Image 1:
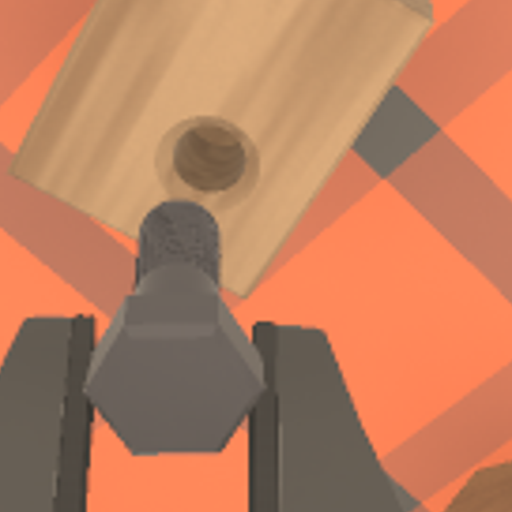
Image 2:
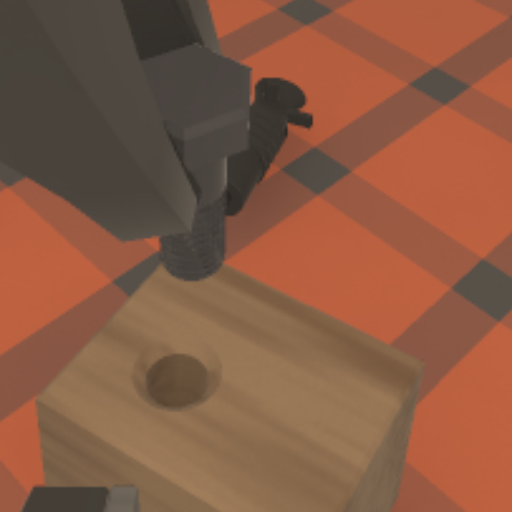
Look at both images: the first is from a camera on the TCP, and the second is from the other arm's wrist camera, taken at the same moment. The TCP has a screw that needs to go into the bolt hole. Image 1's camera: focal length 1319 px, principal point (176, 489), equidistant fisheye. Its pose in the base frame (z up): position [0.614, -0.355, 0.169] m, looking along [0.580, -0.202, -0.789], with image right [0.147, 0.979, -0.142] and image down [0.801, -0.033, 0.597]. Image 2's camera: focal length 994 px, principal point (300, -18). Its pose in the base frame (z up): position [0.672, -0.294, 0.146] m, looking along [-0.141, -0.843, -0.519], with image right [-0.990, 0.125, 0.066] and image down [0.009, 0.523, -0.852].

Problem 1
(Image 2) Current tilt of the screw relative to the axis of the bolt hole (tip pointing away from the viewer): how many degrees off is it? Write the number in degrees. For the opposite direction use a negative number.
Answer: +7

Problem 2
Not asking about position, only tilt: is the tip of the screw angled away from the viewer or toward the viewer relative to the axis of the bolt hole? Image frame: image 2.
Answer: away

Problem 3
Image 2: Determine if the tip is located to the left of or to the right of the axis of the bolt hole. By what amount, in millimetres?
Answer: 2 mm right

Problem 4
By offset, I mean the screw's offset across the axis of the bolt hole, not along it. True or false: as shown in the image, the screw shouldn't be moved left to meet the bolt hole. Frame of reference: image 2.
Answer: False
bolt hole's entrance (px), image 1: (207, 165)
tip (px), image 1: (179, 233)
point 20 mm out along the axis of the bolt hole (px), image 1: (182, 241)
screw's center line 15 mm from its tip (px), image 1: (176, 309)
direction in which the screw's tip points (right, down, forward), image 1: [0.02, -0.61, 0.79]
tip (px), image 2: (193, 255)
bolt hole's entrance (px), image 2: (177, 371)
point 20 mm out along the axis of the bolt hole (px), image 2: (177, 266)
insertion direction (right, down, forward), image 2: [-0.07, 0.85, 0.52]
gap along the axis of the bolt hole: 22 mm
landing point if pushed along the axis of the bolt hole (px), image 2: (191, 372)
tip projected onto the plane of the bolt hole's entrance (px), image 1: (207, 149)

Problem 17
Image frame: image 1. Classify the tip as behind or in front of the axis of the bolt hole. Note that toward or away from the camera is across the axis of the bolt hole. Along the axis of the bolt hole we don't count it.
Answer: in front

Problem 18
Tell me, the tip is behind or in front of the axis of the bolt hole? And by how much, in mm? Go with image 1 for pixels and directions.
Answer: 2 mm in front
